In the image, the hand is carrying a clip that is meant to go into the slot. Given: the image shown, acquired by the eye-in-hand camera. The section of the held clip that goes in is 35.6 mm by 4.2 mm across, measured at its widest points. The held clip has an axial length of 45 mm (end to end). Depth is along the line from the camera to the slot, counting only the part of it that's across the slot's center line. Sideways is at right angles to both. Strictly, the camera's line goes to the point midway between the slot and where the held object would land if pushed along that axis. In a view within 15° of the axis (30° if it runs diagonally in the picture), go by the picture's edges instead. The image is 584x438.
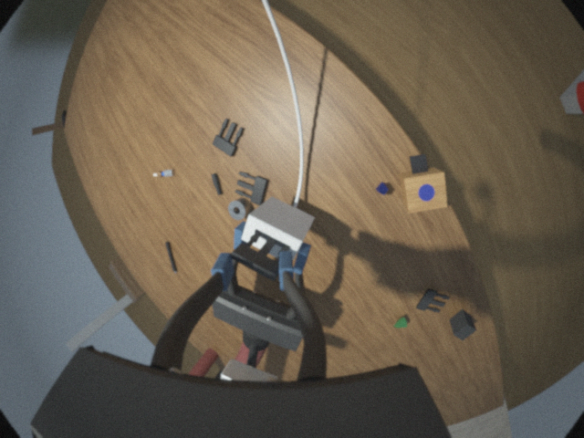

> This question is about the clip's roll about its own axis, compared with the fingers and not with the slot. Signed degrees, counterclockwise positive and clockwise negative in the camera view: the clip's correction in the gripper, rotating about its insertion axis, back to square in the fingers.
23°
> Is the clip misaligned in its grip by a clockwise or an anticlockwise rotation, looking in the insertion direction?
Clockwise
